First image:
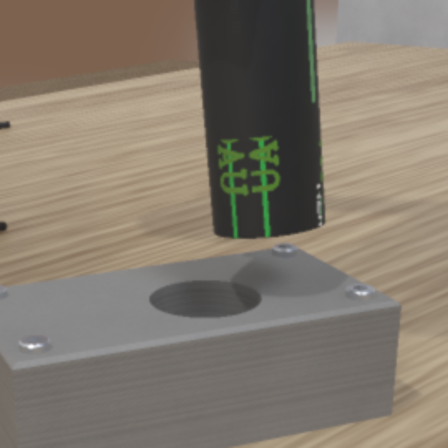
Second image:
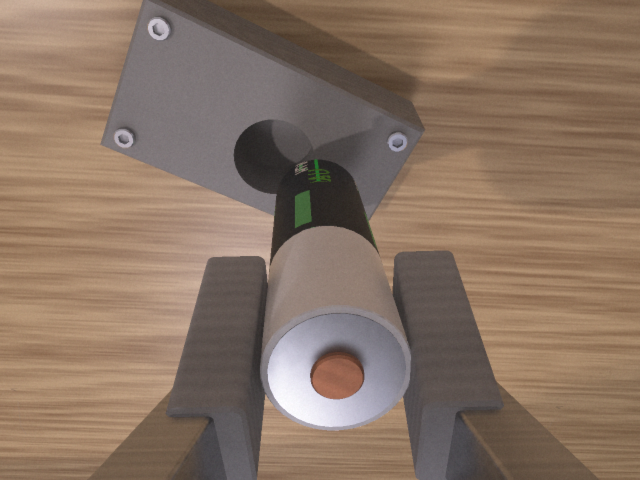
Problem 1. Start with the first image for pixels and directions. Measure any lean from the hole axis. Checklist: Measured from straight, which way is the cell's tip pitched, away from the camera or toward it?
The tip is pitched 6° toward the camera.
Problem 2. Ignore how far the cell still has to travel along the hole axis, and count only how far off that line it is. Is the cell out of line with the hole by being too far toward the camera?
No
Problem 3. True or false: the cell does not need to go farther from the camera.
True
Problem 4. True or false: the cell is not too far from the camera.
False
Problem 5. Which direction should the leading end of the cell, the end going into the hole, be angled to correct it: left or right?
left
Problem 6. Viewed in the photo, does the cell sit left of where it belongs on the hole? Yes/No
No
